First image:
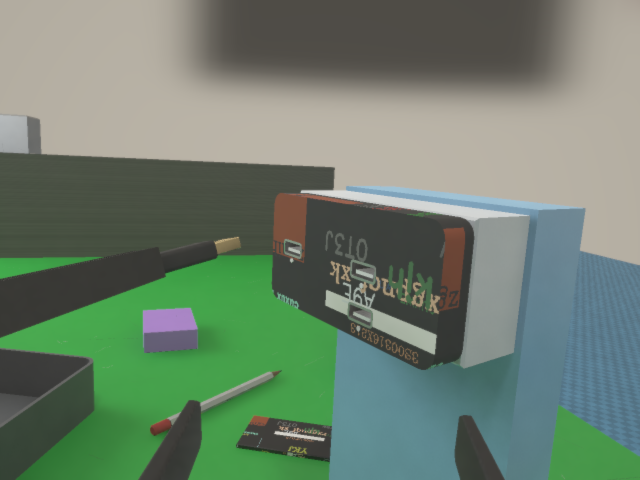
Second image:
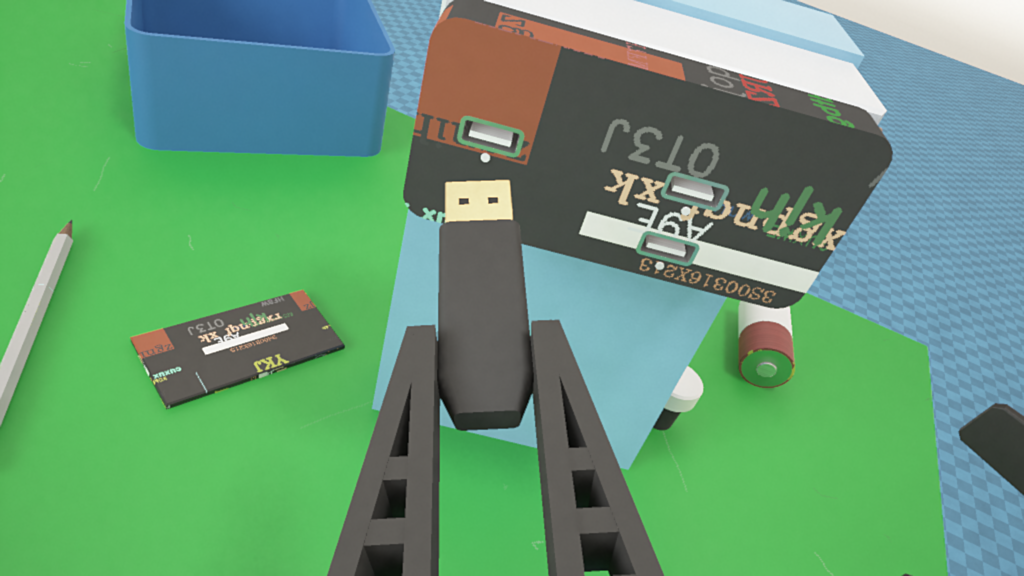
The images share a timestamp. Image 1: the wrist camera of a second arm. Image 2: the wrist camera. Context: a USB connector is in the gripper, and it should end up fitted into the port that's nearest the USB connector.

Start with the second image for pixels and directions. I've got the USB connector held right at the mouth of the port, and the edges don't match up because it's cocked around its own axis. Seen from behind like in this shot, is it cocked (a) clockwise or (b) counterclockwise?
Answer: b
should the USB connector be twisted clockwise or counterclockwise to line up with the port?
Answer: clockwise
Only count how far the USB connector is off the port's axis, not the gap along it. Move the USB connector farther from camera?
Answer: Yes
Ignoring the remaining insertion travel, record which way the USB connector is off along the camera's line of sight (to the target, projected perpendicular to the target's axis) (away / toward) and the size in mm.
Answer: Toward, 4 mm
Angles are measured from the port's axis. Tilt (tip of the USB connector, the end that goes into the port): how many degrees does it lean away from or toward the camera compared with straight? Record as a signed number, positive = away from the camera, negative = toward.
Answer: -8°
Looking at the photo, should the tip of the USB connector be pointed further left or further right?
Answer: It should be pointed further right.
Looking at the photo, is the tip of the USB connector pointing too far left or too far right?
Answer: It's pointing too far left.
